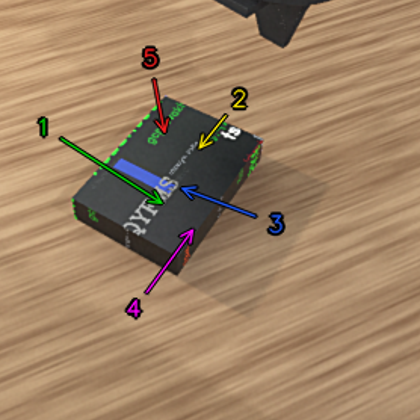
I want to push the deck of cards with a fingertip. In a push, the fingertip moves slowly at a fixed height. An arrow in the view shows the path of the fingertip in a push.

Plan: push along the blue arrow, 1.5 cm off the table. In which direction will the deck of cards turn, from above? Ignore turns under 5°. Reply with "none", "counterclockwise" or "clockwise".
clockwise
